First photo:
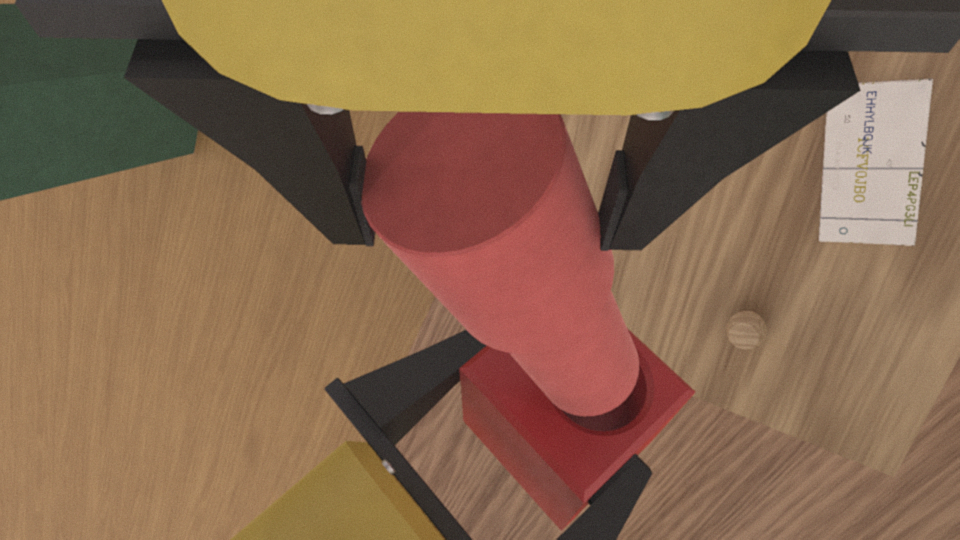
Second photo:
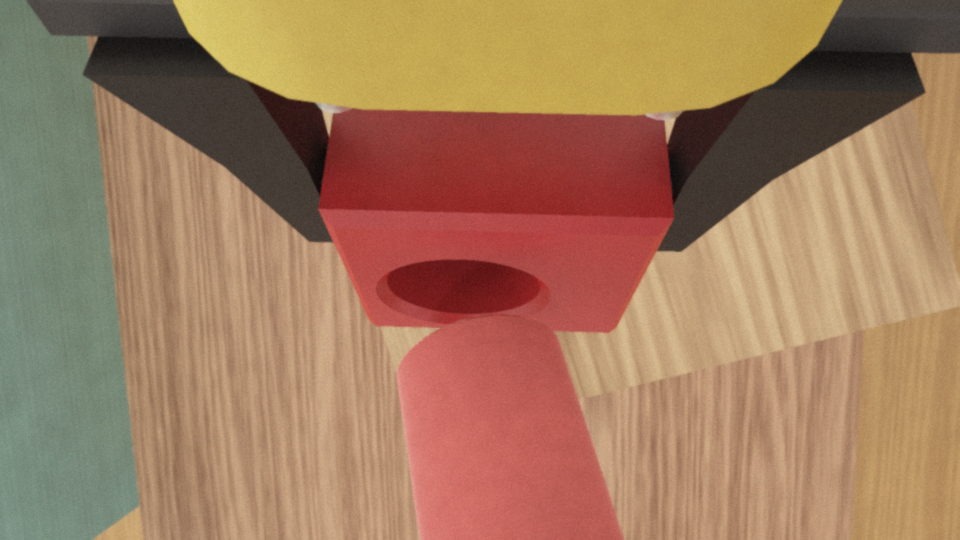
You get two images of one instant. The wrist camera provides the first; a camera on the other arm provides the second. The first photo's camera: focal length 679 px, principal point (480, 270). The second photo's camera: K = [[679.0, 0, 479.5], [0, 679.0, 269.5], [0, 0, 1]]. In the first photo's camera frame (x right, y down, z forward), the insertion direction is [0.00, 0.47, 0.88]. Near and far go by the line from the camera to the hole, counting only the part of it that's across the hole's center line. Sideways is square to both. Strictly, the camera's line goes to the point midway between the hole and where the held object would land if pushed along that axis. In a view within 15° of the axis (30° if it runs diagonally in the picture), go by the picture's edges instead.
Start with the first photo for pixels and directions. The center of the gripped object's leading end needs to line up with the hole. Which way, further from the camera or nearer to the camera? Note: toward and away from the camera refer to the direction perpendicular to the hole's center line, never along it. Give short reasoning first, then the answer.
The first photo: tip at (588, 368), hole at (600, 382)
The second photo: tip at (478, 359), hole at (463, 296)
Let g be the gap along the axis, d the offset away from the first photo's camera, and s the offset to the right in the first photo
s ≈ -4.9 mm
In the first photo it looks 2.3 mm out along the axis: 0.36 g + 0.93 d + 0.03 s = 2.3
In the second photo it looks 11.3 mm out along the axis: 0.93 g + 0.34 d + 0.15 s = 11.3
Solving: g = 14.0 mm, d = -2.8 mm
Answer: further

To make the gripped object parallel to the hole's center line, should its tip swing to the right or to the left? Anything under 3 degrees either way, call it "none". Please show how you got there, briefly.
Tip at (588, 368)
50 mm back along its center line: (545, 298)
If it were straight, that would be at (619, 294)
The difference has a component of 65.3 px to the left
At about 4.26 px/mm, that's 65.3 / 4.26 = 15.3 mm
Its back end leans asin(15.3 / 50) = 18° that way, so its tip points to the right
Answer: left

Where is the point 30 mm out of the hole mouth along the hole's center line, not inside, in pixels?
(617, 347)

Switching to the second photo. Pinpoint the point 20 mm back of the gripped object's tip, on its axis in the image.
(502, 461)

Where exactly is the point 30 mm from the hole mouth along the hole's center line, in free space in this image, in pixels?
(456, 451)

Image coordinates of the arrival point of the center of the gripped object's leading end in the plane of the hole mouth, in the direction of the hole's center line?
(480, 288)

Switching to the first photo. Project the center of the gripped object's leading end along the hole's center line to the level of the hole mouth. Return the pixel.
(582, 383)
